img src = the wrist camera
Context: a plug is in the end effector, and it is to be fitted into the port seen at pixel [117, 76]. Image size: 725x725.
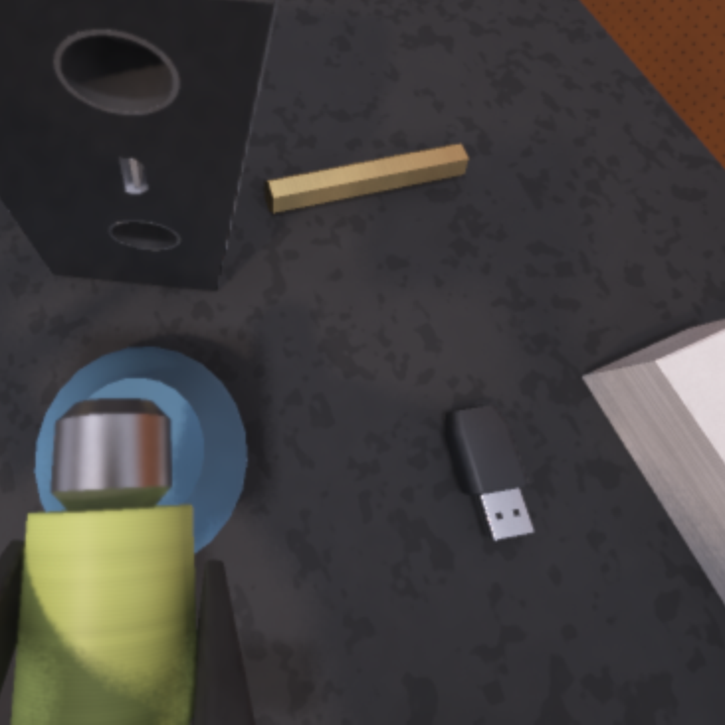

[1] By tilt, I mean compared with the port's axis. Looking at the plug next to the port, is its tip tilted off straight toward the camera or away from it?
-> Its tip is tilted off away from the camera.
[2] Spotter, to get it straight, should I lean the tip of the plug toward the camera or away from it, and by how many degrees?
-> Toward the camera, 4.1°
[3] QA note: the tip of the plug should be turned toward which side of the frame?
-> Right
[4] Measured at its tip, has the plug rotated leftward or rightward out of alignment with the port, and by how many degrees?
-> Leftward, 7.3°
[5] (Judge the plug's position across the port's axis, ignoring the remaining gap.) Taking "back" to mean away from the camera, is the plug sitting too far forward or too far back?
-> too far back
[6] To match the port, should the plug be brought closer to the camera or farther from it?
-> Closer
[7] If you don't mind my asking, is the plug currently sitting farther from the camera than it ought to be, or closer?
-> farther
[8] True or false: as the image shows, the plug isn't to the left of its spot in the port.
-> True
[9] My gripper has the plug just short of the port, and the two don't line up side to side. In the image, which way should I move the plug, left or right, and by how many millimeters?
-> Left, 8 mm
